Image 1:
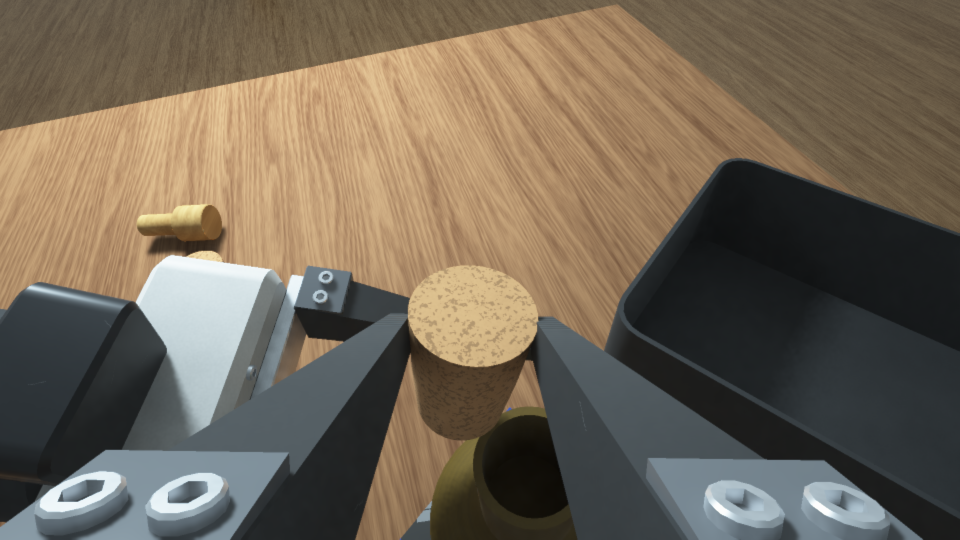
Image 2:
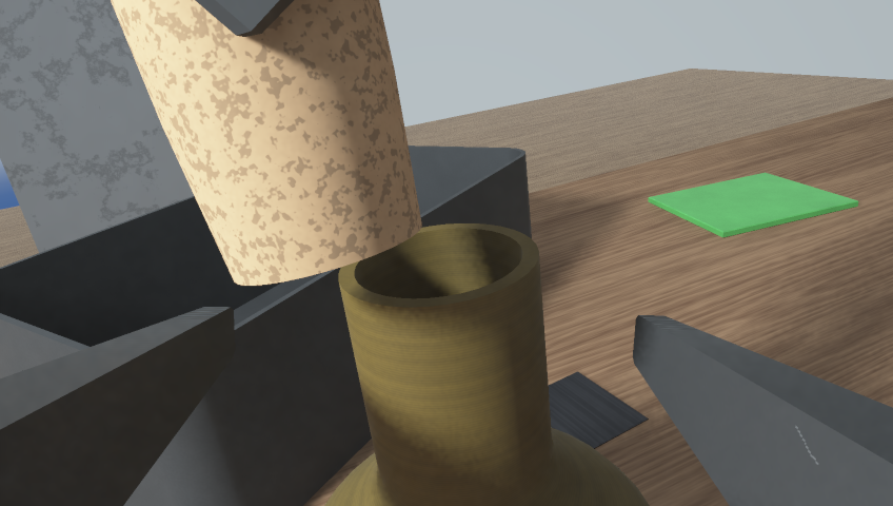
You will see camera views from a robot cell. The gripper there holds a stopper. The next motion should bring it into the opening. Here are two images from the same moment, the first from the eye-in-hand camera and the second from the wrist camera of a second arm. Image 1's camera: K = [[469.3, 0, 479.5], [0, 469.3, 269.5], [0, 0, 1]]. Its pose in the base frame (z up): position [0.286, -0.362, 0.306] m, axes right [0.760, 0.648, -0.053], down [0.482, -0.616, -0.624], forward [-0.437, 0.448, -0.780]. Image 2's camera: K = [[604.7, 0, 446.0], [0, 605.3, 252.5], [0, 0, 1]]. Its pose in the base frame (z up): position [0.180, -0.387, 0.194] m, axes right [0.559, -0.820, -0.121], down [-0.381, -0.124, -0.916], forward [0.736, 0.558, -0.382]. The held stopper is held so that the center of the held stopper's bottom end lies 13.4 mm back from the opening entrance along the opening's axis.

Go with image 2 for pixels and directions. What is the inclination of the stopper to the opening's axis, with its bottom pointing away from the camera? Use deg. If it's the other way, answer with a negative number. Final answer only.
-9
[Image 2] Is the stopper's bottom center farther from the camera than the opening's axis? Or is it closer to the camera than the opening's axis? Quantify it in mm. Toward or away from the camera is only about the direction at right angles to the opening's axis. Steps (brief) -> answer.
Image 2: bottom at (329, 249), opening at (438, 259)
Image 1: bottom at (460, 399), opening at (531, 463)
Let g be the gap along the axis, d the offset away from image 2's camera, and s the offset to the right in image 2
s ≈ -17.1 mm
In image 2 it looks 3.5 mm out along the axis: 0.92 g + 0.39 d + 0.03 s = 3.5
In image 1 it looks -24.6 mm across the axis (right is positive): 0.98 d + 0.22 s = -24.6
Solving: g = 13.4 mm, d = -21.3 mm
=> closer, 21.3 mm
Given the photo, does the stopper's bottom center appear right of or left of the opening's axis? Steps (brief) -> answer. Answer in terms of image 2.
Bottom at (329, 249), opening at (438, 259)
Gap along the axis ≈ 13.4 mm
Pushed straight in, it lands at (347, 330)
Its miss has a component of 100.7 px left
Scale that way ≈ 5.88 px/mm
Offset = 100.7 / 5.88 = 17.1 mm
=> left
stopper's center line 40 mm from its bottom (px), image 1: (472, 320)
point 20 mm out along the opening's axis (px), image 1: (533, 442)
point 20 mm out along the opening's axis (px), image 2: (423, 155)
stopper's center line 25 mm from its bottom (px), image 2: (275, 75)
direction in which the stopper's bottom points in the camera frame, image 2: [0.25, 0.94, 0.23]
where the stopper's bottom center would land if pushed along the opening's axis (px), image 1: (463, 415)
